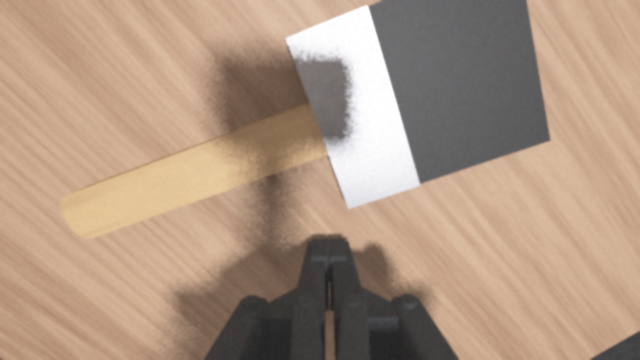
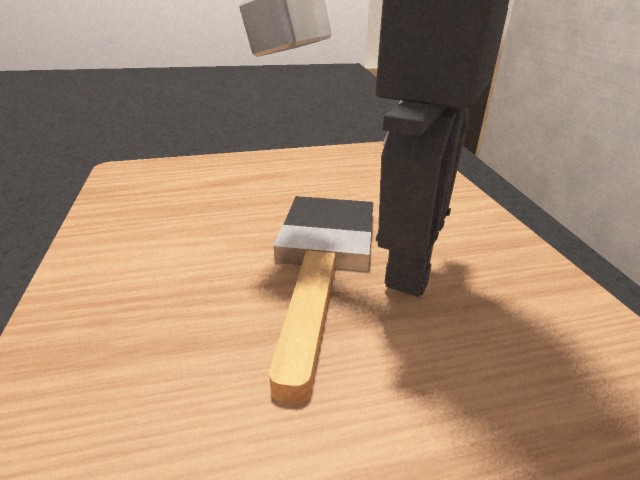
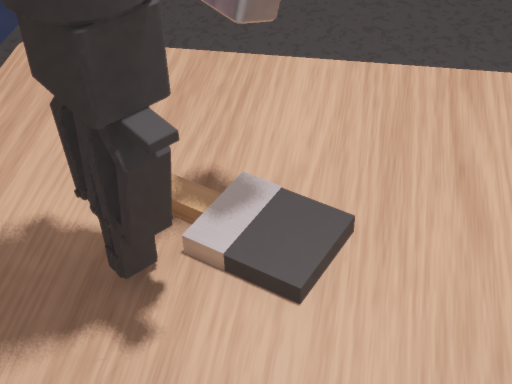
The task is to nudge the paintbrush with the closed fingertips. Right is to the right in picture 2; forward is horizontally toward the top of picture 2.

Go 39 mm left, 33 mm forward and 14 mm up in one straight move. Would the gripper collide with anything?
Yes.
